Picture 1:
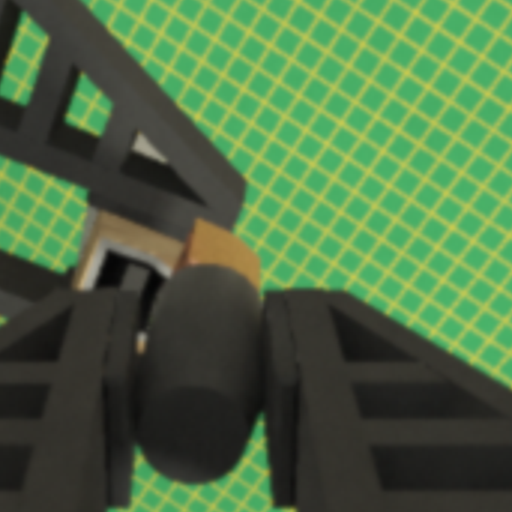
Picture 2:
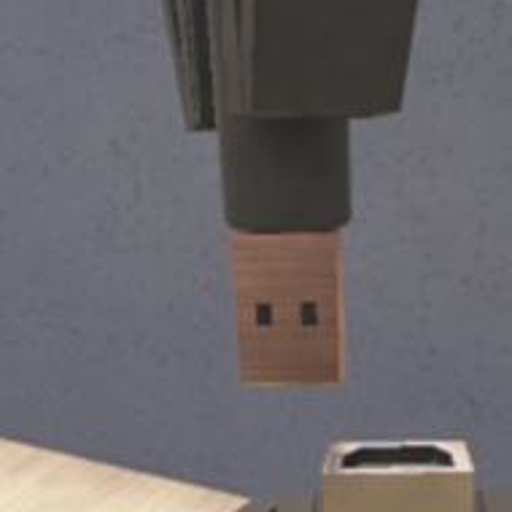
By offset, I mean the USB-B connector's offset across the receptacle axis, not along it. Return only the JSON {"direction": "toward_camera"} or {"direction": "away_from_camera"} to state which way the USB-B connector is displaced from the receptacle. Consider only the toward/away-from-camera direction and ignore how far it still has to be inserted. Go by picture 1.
{"direction": "toward_camera"}
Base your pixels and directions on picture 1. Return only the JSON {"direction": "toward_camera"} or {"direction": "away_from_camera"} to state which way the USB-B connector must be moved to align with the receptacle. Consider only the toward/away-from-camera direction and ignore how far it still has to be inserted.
{"direction": "away_from_camera"}
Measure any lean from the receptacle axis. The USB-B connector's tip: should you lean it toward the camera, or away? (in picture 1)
toward
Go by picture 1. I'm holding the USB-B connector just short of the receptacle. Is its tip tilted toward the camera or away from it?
Away from the camera.
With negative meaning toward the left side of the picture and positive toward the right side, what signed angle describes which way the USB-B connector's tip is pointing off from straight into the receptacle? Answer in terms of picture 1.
+5°
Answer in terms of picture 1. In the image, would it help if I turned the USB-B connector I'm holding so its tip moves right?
No
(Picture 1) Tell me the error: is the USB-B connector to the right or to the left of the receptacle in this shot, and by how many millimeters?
To the right, 8.7 millimeters
